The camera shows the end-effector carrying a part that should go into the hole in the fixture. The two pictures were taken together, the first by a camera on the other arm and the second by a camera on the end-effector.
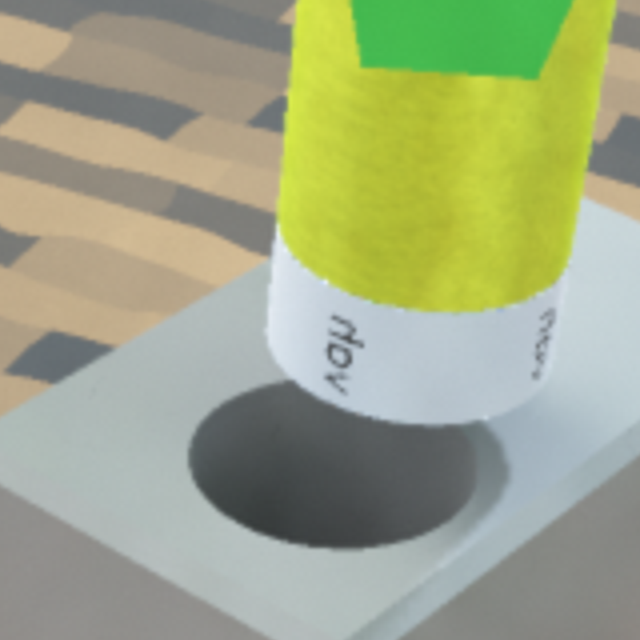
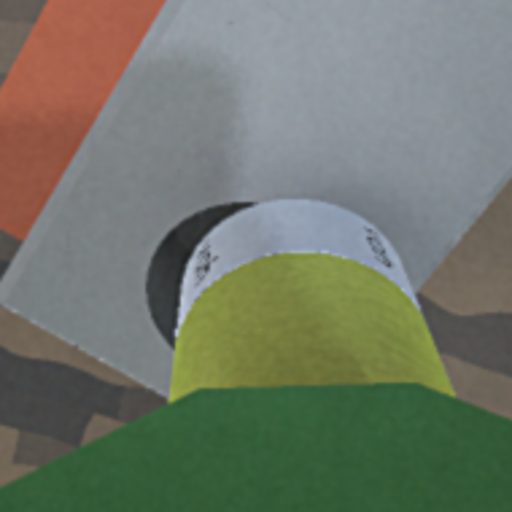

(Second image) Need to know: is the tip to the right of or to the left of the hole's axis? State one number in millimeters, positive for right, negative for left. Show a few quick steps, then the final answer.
Tip at (293, 299), hole at (246, 294)
Gap along the axis ≈ 9.6 mm
Pushed straight in, it lands at (290, 257)
Its miss has a component of 44.8 px right
Scale that way ≈ 7.78 px/mm
Offset = 44.8 / 7.78 = 5.8 mm
Answer: 5.8
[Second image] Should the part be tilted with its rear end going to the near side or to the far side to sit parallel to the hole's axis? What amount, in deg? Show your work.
Tip at (293, 299)
10 mm back along its center line: (300, 354)
If it were straight, that would be at (297, 355)
The difference has a component of 0.5 px to the near side
At about 8.24 px/mm, that's 0.5 / 8.24 = 0.1 mm
Its rear end leans asin(0.1 / 10) = 1° that way, so its tip points to the far side
Answer: 1 deg to the far side
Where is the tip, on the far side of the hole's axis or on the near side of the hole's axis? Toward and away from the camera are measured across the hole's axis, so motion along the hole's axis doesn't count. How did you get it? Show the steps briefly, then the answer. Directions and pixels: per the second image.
The second image: tip at (293, 299), hole at (246, 294)
The first image: tip at (409, 345), hole at (333, 460)
Let g be the gap along the axis, d the offset away from the second image's camera, and s the offset to the right in the second image
s ≈ 5.8 mm
In the second image it looks 0.2 mm out along the axis: 0.54 g + 0.84 d - 0.04 s = 0.2
In the first image it looks 10.8 mm out along the axis: 0.81 g - 0.58 d - 0.04 s = 10.8
Solving: g = 9.6 mm, d = -5.6 mm
Answer: Near side
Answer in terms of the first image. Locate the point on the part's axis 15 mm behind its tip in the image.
(429, 200)
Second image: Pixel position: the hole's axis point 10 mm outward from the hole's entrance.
(244, 342)
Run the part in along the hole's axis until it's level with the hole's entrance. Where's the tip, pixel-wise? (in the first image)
(402, 431)
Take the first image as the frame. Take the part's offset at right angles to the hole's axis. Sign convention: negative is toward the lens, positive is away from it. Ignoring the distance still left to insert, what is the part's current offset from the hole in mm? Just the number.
5.3
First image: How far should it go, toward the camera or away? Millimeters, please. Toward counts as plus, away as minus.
+5.3 mm
